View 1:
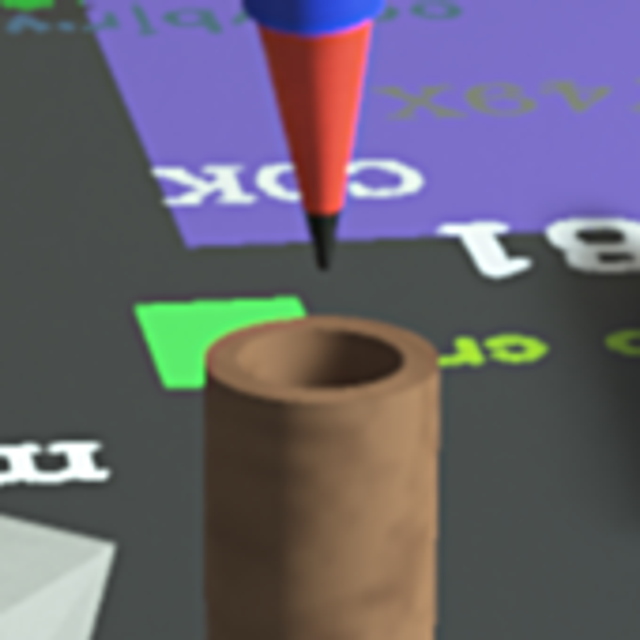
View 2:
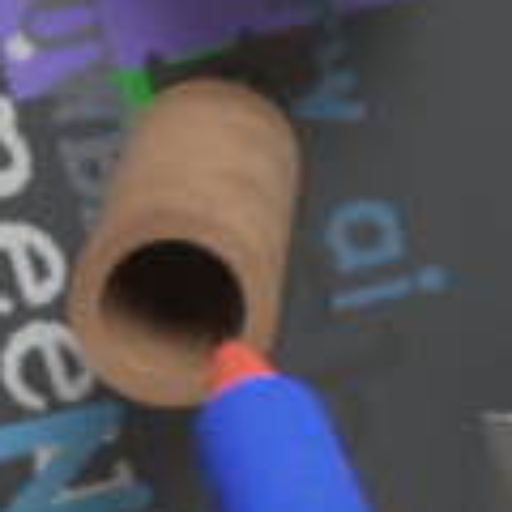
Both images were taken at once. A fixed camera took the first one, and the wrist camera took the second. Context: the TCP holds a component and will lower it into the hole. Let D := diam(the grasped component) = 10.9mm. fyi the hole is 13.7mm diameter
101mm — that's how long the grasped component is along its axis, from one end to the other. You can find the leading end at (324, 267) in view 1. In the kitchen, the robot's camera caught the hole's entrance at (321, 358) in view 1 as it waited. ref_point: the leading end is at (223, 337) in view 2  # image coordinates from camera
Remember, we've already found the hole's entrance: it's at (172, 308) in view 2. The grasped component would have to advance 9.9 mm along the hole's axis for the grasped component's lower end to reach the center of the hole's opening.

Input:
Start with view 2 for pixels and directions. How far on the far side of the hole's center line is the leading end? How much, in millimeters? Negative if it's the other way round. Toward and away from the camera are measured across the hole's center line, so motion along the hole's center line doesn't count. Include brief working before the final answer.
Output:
View 2: leading end at (223, 337), hole at (172, 308)
View 1: leading end at (324, 267), hole at (321, 358)
Let g be the gap along the axis, d the offset away from view 2's camera, and s the offset to the right in view 2
s ≈ 5.1 mm
In view 2 it looks 1.3 mm out along the axis: 0.33 g + 0.94 d - 0.03 s = 1.3
In view 1 it looks 7.2 mm out along the axis: 0.93 g + 0.12 d - 0.34 s = 7.2
Solving: g = 9.9 mm, d = -1.9 mm
=> -1.9

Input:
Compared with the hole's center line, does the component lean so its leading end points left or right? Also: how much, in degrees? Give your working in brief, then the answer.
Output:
Leading end at (223, 337)
30 mm back along its center line: (272, 468)
If it were straight, that would be at (198, 461)
The difference has a component of 74.2 px right
At about 12.56 px/mm, that's 74.2 / 12.56 = 5.9 mm
Its tail end leans asin(5.9 / 30) = 11° that way, so its leading end points left
=> 11° left
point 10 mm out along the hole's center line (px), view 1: (322, 242)
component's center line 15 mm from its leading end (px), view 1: (316, 100)
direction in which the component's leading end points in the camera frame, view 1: [0.00, 0.77, 0.63]
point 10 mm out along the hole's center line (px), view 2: (163, 344)
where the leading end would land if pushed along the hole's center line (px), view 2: (230, 302)
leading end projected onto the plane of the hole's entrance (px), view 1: (323, 383)

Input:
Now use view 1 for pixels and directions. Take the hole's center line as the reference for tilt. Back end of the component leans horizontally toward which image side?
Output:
Left

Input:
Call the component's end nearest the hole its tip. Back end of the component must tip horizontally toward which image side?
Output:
Right
